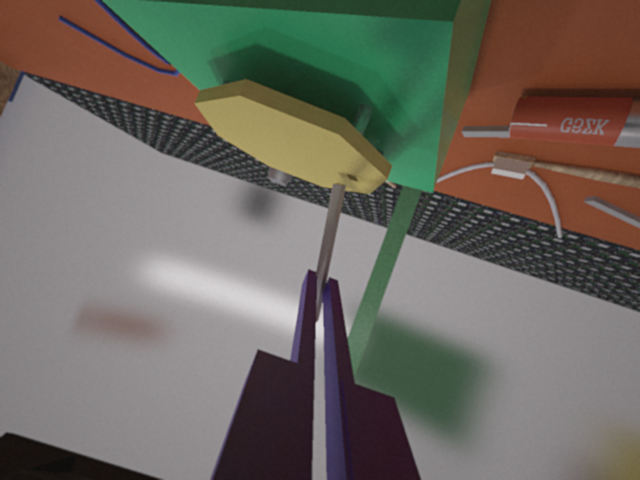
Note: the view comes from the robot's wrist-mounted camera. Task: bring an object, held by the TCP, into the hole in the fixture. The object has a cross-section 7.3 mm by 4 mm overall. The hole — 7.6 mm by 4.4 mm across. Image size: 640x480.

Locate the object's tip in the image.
[339, 184]

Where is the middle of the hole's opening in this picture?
[352, 177]

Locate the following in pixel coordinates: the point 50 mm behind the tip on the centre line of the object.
[320, 282]

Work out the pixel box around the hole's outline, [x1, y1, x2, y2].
[346, 173, 358, 181]

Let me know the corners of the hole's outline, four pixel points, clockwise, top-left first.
[346, 173], [355, 176], [358, 181], [349, 179]

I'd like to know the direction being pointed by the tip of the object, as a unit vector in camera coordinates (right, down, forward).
[0.18, -0.94, -0.28]

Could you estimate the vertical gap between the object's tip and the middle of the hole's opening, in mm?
4.4 mm

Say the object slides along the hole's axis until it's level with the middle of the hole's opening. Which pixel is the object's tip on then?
[343, 175]

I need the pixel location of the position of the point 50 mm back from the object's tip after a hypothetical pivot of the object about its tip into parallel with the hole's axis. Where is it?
[301, 286]

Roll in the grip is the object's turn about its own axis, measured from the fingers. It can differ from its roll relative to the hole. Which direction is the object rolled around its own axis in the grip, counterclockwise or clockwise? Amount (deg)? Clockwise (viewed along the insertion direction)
Can't tell exactly from this view: somewhere between 15 degrees counterclockwise and 45 degrees counterclockwise. I'd look again from closer, or from another side.

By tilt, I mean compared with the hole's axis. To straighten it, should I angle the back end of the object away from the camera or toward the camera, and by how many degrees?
Toward the camera, 19 degrees

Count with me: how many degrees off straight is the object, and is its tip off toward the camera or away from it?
19 degrees, toward the camera.

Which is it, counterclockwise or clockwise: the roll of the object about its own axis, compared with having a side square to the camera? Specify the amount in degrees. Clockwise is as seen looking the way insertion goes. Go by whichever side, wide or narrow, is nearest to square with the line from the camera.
Unclear from this view: probably between 13 degrees counterclockwise and 43 degrees counterclockwise. I'd look again from closer, or from another side.

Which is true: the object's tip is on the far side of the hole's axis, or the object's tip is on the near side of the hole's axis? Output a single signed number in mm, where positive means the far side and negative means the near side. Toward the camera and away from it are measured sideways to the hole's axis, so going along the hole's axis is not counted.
1.5

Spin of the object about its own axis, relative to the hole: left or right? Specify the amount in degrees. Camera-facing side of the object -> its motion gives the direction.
Unclear from this view: probably between 4 degrees left and 26 degrees right. A closer look or another angle would help.

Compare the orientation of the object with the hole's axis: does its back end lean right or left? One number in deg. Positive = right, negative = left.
9

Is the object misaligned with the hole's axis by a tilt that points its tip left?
yes

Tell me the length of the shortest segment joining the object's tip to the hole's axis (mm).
4.7 mm
